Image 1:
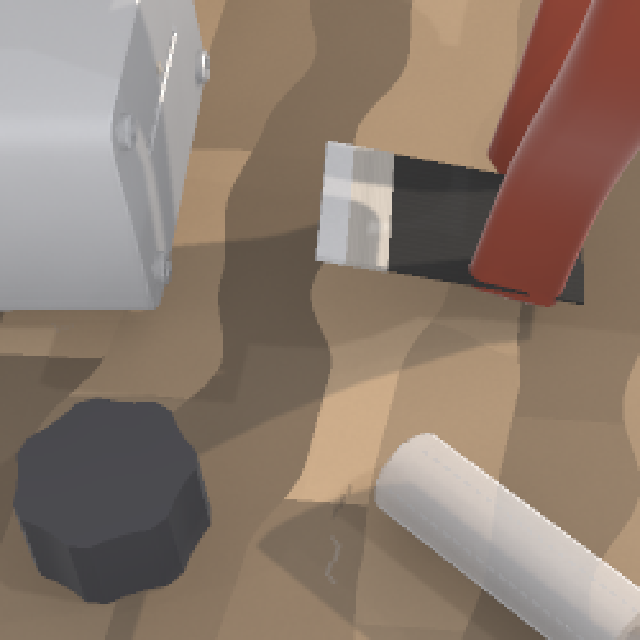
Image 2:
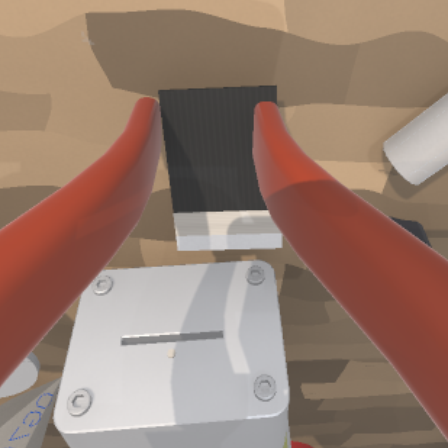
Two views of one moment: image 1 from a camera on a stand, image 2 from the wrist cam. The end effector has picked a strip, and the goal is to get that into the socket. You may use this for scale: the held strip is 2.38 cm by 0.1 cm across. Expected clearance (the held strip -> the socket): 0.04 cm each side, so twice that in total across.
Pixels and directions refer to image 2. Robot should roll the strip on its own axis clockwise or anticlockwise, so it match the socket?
anticlockwise
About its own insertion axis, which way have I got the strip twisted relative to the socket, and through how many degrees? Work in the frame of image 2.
Clockwise, through 5 degrees.
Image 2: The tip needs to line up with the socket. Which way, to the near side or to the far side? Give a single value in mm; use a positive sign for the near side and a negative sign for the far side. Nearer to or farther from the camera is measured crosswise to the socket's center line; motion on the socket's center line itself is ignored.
5.5
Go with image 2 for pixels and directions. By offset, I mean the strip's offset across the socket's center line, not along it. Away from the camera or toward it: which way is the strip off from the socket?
away
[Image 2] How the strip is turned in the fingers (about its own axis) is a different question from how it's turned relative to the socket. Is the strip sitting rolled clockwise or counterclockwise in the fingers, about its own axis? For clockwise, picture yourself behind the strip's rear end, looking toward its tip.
Clockwise
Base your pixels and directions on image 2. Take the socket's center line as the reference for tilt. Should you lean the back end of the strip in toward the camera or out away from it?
toward
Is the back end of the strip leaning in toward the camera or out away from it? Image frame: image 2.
away
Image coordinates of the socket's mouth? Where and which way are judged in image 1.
(162, 88)
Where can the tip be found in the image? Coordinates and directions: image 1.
(321, 199)
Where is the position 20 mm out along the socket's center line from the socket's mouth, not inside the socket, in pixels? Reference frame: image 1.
(300, 87)
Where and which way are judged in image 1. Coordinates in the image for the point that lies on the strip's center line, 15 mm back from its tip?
(424, 217)
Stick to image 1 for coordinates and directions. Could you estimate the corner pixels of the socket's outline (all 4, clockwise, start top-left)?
(173, 25), (175, 33), (150, 154), (148, 145)
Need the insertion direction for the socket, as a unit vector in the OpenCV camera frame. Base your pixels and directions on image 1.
[-1.00, 0.01, 0.01]
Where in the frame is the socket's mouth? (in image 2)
(172, 337)
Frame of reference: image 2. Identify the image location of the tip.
(230, 248)
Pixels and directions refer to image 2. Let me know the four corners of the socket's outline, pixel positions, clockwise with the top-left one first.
(122, 337), (222, 330), (222, 337), (121, 344)
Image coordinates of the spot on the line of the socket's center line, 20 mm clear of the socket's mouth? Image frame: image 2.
(163, 292)
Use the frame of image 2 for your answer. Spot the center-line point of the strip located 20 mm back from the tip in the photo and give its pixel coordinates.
(223, 170)
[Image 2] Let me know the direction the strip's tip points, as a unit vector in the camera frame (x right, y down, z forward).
[0.05, 0.94, 0.35]
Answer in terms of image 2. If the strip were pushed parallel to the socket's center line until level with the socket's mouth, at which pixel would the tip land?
(232, 304)
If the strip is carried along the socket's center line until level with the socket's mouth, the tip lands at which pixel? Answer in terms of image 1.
(155, 200)
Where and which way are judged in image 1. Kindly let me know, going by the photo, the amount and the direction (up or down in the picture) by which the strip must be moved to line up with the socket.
Up, 16.1 mm
